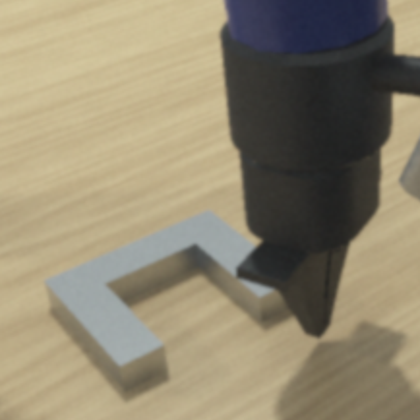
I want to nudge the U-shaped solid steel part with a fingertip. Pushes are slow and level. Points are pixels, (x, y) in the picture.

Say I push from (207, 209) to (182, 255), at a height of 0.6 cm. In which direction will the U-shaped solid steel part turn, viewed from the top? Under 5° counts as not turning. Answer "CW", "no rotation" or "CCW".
CW
